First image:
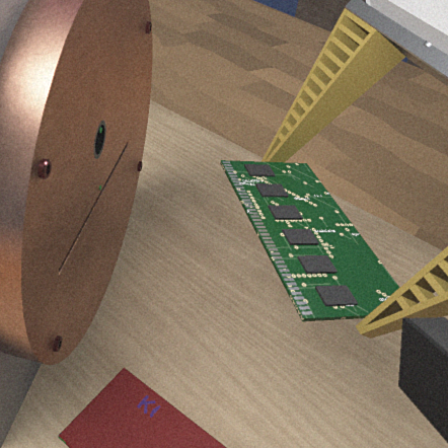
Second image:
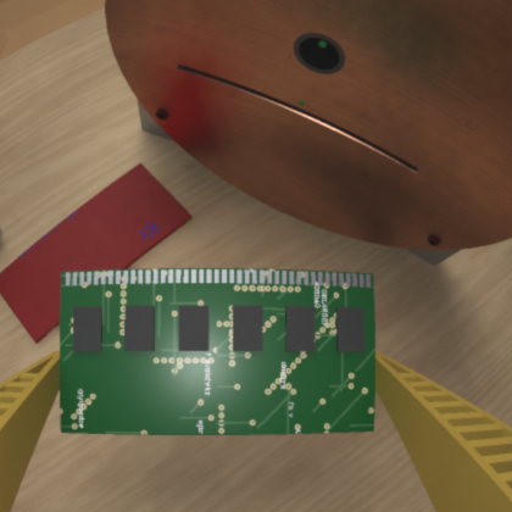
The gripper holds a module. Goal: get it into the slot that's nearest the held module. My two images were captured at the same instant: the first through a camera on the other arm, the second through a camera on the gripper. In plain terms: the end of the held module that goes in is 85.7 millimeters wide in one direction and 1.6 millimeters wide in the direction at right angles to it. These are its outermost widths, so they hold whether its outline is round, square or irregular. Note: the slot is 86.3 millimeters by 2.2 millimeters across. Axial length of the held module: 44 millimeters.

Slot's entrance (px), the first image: [99, 195]
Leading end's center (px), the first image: [254, 227]
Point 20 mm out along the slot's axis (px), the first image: [147, 205]
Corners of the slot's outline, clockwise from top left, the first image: [127, 141], [127, 145], [61, 270], [60, 266]
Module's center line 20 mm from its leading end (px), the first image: [300, 227]
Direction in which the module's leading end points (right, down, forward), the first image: [-0.97, -0.03, -0.25]
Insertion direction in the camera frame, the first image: [-0.97, -0.19, 0.17]
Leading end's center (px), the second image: [219, 268]
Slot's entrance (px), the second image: [298, 110]
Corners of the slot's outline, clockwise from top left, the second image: [181, 65], [415, 167], [412, 170], [181, 69]
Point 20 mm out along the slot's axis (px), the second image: [277, 153]
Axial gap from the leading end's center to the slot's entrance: 62.0 mm
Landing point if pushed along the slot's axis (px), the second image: [298, 110]
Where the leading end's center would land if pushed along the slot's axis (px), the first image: [99, 195]
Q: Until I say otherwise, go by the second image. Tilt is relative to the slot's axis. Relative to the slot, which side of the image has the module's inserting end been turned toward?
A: Left
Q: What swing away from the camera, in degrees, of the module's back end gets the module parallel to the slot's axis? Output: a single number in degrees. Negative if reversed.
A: -5
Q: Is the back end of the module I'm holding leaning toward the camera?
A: No.
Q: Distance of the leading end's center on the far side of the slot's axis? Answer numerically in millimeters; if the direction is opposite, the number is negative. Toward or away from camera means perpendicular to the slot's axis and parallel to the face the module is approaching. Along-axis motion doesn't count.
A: -0.2
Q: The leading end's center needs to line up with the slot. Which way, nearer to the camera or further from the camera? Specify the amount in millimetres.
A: 0.2 mm further
